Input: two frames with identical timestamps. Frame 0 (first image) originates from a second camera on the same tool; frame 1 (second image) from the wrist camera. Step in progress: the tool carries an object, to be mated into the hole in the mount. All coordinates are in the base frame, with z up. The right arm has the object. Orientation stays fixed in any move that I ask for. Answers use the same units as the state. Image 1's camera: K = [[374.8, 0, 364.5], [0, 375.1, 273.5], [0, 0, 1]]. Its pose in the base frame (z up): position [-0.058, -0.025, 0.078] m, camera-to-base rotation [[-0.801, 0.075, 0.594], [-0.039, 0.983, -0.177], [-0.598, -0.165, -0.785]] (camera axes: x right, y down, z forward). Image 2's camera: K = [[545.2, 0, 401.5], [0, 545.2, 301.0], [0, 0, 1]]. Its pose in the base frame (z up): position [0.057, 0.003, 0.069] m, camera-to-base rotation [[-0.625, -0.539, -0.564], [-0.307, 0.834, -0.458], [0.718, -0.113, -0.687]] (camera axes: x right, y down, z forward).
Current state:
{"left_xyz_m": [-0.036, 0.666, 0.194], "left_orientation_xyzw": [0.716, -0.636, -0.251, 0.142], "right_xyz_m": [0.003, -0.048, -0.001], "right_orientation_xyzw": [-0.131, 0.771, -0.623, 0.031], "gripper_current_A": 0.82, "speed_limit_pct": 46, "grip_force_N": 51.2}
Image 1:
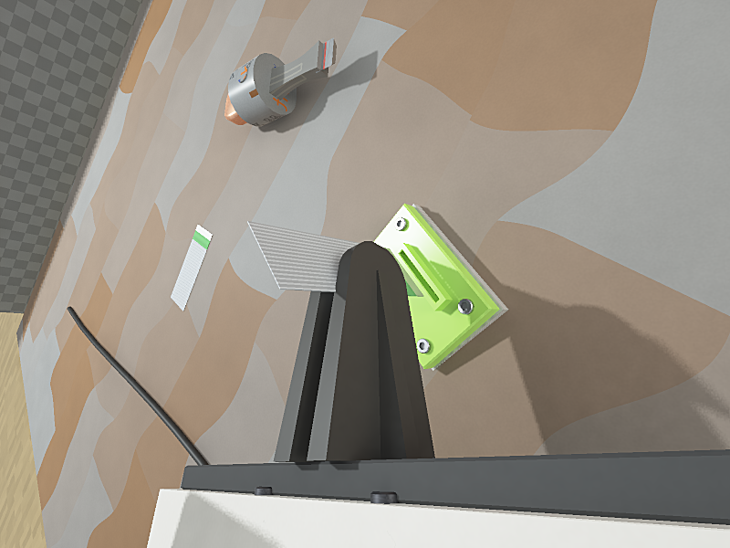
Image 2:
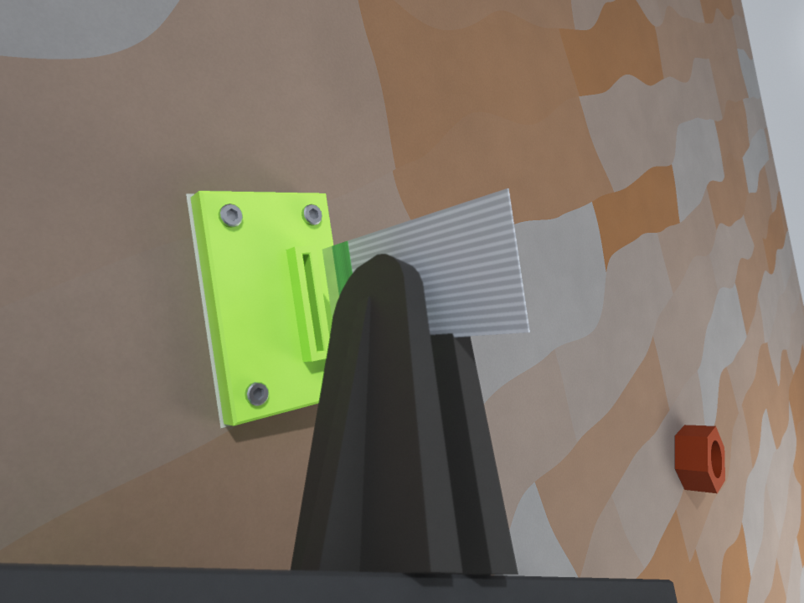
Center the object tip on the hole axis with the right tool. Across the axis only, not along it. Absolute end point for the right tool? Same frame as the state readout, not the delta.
[0.003, -0.047, -0.001]
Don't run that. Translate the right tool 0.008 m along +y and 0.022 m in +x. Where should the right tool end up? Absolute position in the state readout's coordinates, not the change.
[0.025, -0.040, -0.001]
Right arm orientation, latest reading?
[-0.131, 0.771, -0.623, 0.031]
